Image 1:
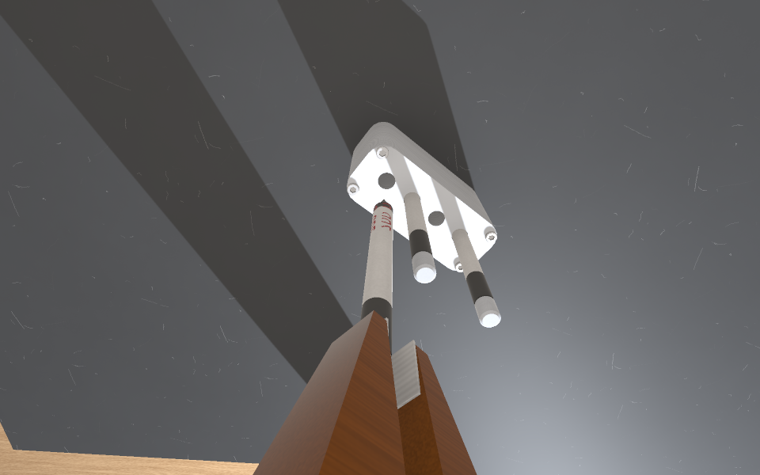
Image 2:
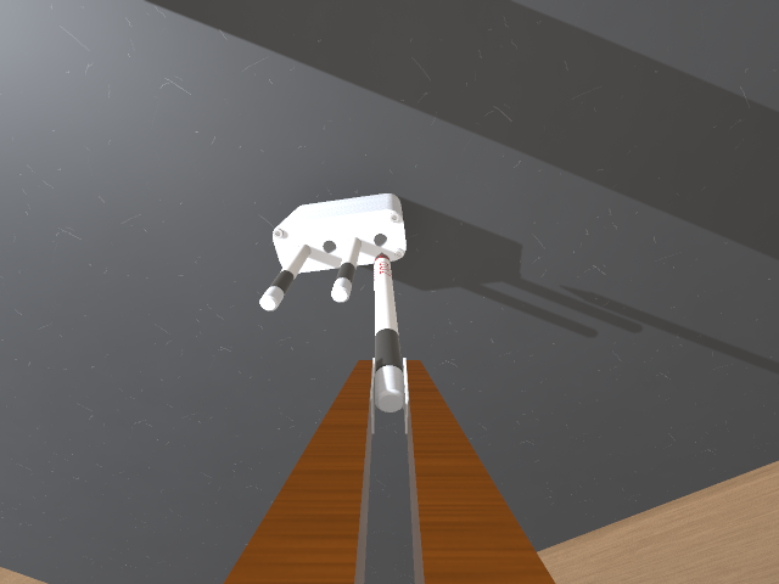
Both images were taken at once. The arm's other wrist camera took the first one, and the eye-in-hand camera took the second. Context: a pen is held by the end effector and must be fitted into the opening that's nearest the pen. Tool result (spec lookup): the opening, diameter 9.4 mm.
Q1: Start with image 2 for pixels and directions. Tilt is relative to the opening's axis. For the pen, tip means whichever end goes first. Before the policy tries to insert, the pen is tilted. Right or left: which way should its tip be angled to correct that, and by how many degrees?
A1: Right, 2 degrees
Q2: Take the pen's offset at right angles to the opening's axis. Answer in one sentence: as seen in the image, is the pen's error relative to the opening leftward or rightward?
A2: Its error is rightward.
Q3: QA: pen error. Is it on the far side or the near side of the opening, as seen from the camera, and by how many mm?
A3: Near side, 1.2 mm
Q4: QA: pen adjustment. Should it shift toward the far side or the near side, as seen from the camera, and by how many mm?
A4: Far side, 1.2 mm
